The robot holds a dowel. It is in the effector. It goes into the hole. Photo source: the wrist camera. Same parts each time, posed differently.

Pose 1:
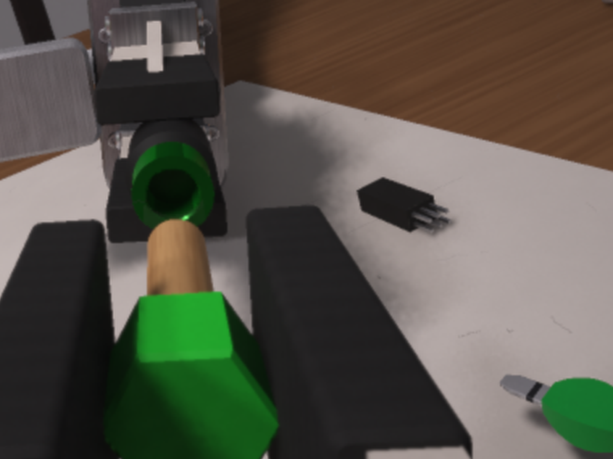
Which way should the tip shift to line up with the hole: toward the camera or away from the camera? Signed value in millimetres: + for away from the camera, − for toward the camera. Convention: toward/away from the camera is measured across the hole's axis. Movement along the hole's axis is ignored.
0.0

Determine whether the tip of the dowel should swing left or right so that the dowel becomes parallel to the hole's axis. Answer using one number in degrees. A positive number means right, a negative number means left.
0

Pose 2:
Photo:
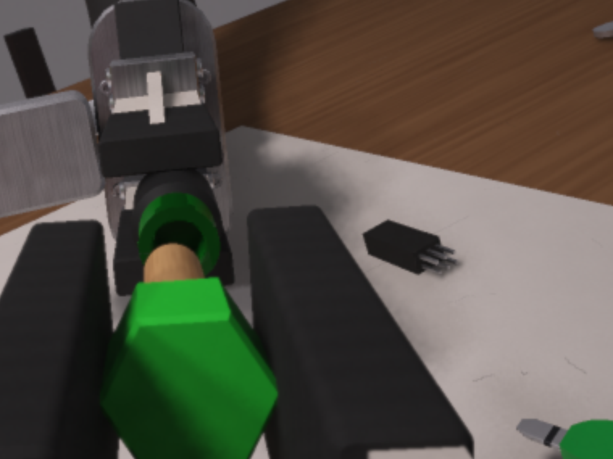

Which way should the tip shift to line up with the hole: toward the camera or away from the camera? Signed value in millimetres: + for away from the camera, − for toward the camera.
4.1

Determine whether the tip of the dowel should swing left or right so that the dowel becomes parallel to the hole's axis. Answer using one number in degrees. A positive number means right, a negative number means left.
1

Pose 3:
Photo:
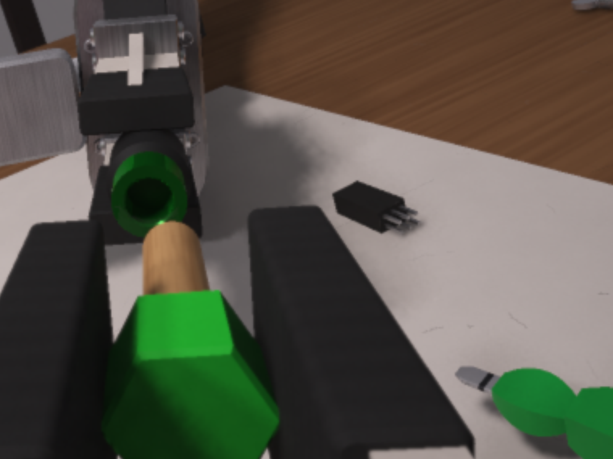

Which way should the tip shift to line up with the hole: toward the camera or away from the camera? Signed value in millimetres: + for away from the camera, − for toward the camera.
3.8

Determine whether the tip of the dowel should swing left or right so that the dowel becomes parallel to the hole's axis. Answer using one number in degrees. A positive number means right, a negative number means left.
0

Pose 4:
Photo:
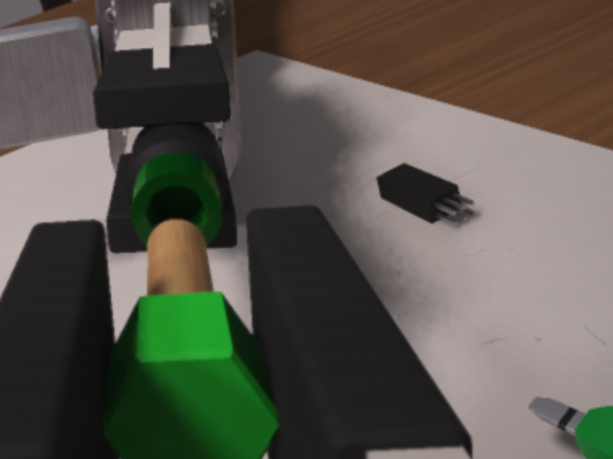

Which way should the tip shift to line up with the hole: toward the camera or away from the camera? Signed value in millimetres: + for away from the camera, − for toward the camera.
0.1

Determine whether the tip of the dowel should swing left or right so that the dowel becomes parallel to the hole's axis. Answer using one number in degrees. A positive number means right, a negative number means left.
1

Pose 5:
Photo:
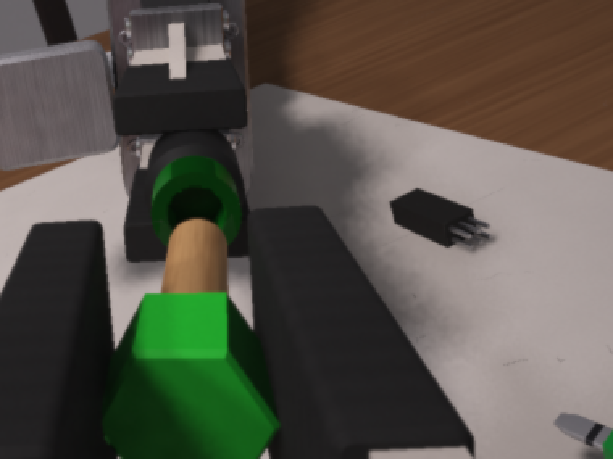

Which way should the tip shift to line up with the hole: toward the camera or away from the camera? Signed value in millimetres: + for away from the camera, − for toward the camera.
-0.1

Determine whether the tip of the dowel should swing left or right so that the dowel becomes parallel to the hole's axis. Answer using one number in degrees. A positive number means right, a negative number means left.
-3

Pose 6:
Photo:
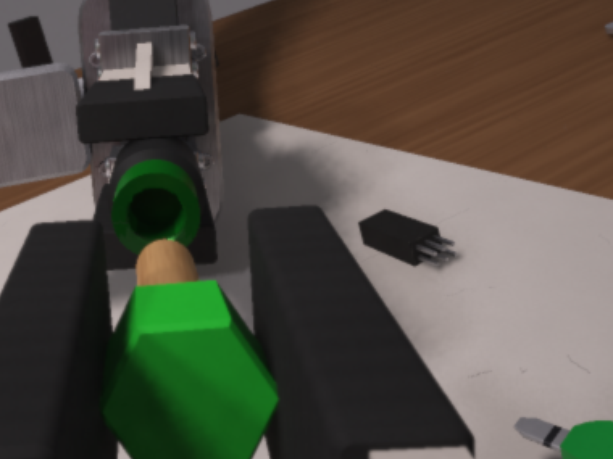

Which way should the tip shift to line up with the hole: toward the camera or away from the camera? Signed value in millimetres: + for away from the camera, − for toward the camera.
-3.3

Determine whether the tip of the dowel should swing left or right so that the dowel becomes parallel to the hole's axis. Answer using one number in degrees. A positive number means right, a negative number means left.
3

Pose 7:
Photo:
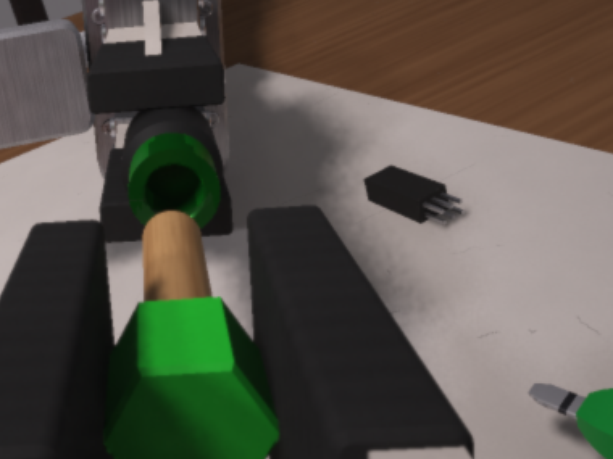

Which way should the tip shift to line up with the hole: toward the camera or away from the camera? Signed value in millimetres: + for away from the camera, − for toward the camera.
-2.8

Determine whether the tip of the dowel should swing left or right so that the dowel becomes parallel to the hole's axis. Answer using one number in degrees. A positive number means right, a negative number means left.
1

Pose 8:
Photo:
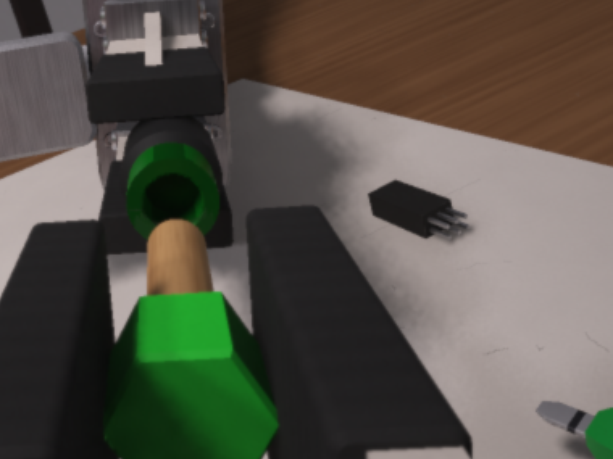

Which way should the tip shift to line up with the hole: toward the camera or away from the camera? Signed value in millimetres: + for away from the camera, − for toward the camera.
-3.4

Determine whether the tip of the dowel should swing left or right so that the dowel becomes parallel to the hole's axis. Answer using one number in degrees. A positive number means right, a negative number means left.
0
